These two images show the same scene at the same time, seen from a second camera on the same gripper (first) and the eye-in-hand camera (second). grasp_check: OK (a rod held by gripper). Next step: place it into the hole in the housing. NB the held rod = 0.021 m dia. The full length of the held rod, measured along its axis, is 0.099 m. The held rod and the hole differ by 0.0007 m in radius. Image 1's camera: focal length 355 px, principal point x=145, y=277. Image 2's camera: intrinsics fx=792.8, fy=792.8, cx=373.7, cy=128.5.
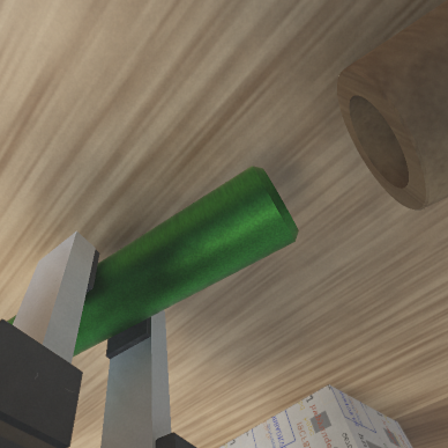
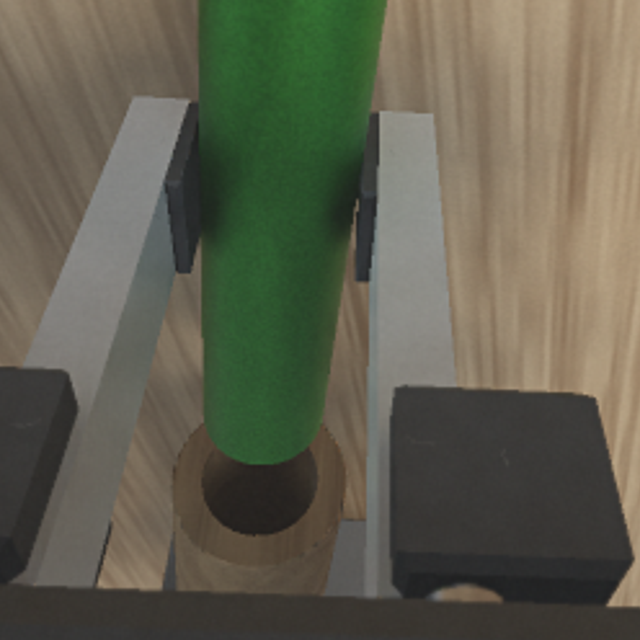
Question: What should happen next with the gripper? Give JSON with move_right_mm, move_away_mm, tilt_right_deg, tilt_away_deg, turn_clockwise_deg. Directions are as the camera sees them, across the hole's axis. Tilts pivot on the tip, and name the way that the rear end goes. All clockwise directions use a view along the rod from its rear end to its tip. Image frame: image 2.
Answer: {"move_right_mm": 0.3, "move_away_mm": 0.0, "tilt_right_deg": 0, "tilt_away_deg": 0, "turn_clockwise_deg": 0}

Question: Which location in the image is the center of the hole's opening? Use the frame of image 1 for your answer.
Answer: x=377, y=143

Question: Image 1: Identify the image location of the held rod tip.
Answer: x=280, y=199

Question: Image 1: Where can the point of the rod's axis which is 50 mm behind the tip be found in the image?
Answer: x=118, y=292

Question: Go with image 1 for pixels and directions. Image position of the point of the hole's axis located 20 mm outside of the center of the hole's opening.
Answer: x=288, y=193

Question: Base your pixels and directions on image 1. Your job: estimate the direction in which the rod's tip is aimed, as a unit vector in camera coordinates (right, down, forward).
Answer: [0.80, -0.46, -0.38]

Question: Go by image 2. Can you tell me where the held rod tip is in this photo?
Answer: x=263, y=413

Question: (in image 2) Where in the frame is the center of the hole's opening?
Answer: x=260, y=477

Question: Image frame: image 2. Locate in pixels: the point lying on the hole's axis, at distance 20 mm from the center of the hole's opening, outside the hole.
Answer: x=265, y=420

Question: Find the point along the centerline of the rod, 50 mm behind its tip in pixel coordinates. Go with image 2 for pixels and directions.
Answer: x=277, y=213

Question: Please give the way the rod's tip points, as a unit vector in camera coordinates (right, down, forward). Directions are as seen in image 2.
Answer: [-0.13, 0.78, 0.62]

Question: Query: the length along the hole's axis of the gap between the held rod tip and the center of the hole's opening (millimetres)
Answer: 22.1 mm

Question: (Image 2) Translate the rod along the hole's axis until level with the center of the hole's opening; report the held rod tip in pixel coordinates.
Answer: x=258, y=476

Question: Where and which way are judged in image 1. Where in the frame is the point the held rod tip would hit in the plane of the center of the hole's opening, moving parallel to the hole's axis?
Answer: x=377, y=144
